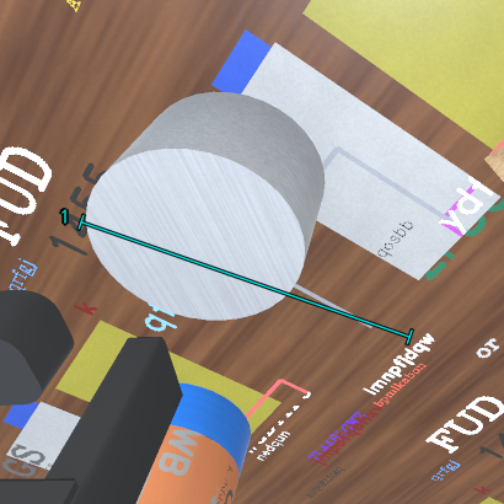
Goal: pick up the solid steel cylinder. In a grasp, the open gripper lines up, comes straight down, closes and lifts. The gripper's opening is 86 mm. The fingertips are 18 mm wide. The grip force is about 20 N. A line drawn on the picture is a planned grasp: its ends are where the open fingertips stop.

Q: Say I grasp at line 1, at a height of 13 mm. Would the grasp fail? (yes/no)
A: yes
